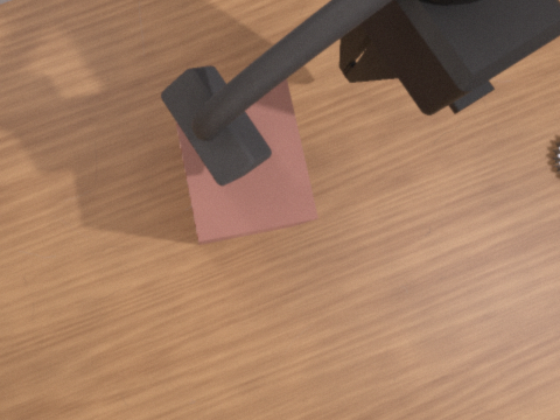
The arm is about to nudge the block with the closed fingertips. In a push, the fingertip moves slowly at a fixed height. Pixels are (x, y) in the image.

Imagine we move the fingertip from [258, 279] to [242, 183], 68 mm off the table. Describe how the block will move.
It slides along with almost no turn.
